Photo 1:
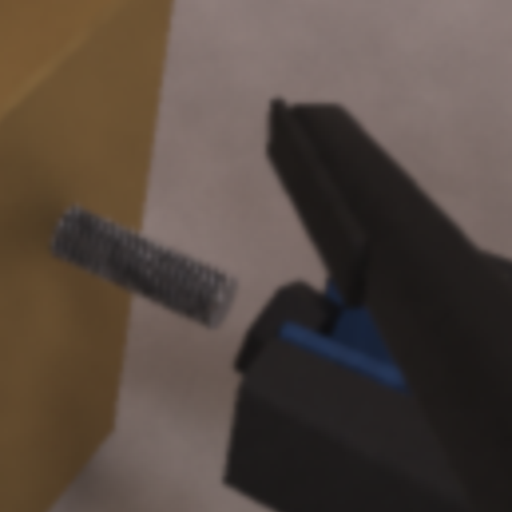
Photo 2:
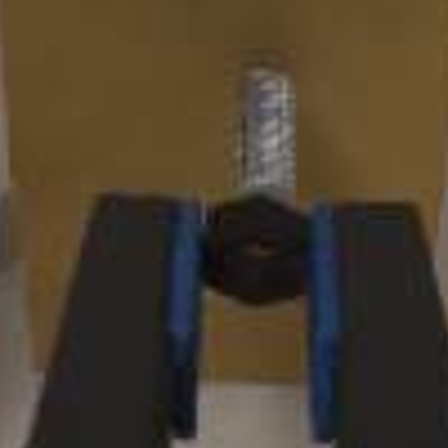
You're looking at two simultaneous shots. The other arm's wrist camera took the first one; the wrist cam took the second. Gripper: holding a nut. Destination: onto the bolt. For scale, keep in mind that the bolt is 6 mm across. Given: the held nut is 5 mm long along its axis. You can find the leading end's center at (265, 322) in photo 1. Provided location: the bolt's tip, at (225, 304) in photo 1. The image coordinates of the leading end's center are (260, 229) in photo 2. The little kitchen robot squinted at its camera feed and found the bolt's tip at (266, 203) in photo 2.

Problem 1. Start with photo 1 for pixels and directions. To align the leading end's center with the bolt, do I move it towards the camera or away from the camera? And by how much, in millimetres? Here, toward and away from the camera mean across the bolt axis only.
Away, 0.7 mm
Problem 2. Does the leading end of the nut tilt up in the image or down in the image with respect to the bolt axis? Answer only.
Up
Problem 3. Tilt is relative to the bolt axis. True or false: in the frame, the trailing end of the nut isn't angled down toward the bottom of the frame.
False
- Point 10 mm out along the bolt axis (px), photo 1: (321, 348)
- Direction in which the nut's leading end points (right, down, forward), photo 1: [-0.73, -0.50, 0.46]
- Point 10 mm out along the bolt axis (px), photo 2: (265, 276)
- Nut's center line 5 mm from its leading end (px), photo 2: (253, 271)
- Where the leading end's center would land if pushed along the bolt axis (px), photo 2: (261, 198)
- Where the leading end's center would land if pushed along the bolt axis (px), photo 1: (223, 303)
